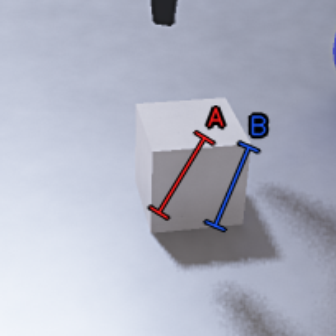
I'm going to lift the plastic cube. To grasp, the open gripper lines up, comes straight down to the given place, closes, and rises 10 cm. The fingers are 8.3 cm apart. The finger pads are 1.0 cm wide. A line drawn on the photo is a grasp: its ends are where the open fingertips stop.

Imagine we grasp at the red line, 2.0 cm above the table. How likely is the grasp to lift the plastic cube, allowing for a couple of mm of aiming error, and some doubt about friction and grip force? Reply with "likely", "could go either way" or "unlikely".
likely
